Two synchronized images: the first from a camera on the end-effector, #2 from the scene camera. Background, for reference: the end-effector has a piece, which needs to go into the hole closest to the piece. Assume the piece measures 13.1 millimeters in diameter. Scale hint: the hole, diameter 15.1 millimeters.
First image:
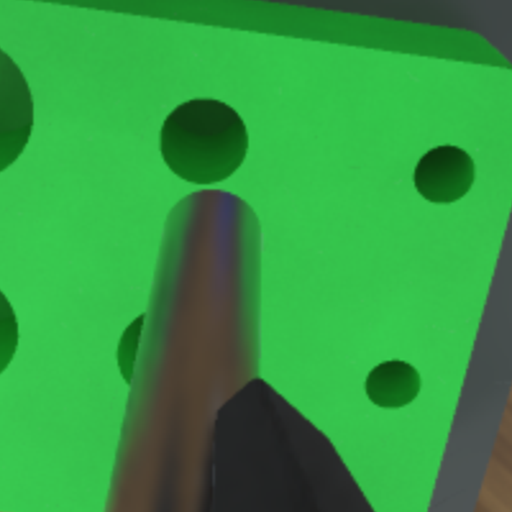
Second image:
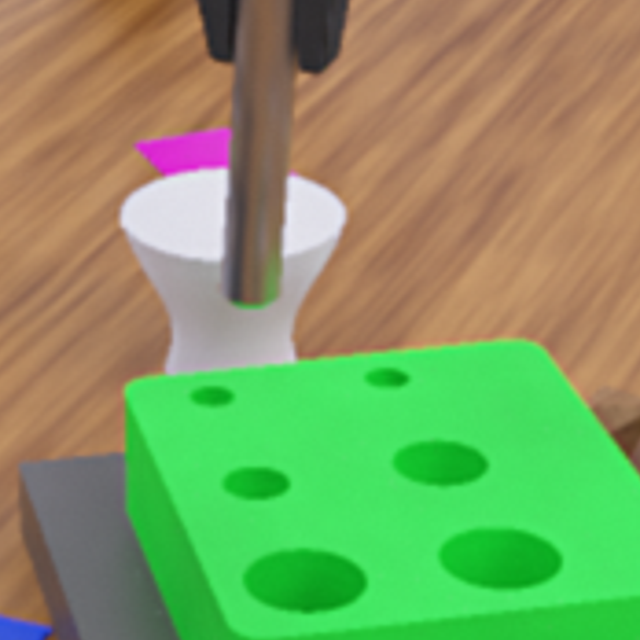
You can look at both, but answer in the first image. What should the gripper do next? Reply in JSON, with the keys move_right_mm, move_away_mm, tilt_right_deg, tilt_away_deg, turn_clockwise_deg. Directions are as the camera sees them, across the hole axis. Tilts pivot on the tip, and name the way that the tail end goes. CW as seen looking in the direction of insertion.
{"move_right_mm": -1.7, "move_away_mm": 1.3, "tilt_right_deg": 2, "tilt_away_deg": -2, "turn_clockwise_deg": 0}
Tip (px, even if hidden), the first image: (212, 229)
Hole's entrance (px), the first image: (203, 141)
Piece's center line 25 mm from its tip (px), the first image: (203, 318)
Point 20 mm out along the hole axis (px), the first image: (202, 179)
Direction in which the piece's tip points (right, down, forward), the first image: [0.05, -0.48, 0.88]
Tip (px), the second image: (249, 299)
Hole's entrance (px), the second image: (256, 483)
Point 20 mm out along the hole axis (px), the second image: (256, 402)
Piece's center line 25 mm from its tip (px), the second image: (256, 192)
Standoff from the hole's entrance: 44.1 mm
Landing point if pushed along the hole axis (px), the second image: (247, 480)
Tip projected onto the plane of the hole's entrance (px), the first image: (213, 134)
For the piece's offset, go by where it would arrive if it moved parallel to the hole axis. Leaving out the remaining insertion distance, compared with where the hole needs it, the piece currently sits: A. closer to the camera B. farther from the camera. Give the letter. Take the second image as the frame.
B
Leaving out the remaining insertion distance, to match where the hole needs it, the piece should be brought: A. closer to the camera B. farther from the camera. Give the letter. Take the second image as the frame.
A
